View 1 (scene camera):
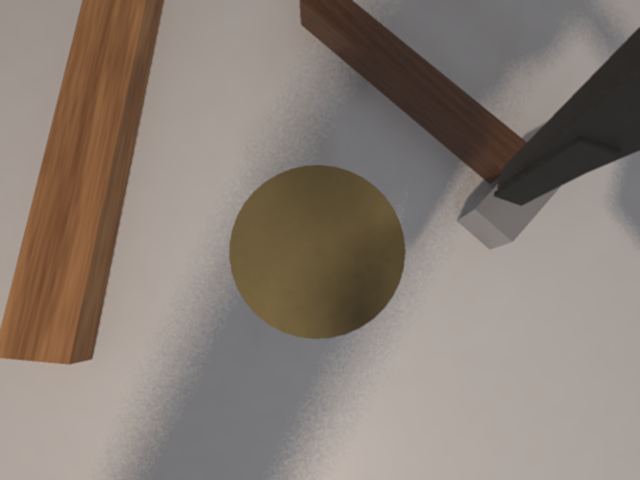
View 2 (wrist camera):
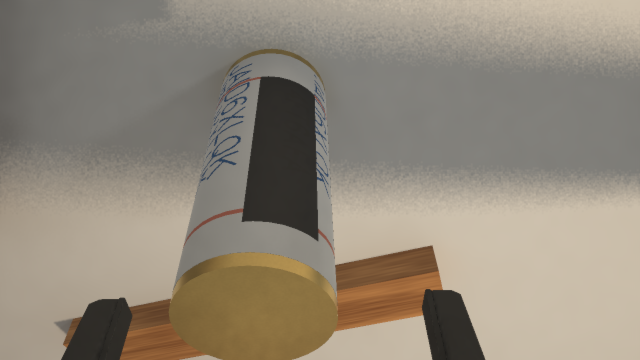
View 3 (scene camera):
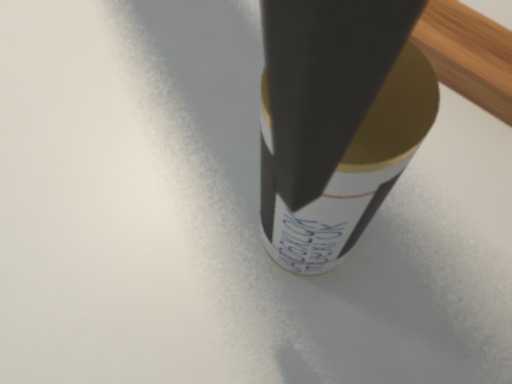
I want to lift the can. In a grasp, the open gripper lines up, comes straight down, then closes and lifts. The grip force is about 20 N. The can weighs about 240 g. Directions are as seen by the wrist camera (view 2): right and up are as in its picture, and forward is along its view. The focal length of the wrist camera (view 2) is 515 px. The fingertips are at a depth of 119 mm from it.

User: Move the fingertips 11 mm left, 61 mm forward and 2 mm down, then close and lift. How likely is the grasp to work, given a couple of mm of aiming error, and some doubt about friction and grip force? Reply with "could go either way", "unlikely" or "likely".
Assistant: likely

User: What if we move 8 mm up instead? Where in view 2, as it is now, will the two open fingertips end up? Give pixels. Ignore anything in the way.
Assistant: (129, 270) and (423, 262)

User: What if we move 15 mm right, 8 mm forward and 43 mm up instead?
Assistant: (200, 123) and (475, 116)

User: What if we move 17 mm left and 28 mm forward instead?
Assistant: (104, 281) and (342, 275)

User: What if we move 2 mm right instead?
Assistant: (136, 306) and (430, 298)

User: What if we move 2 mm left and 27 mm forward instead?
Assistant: (159, 282) and (398, 276)
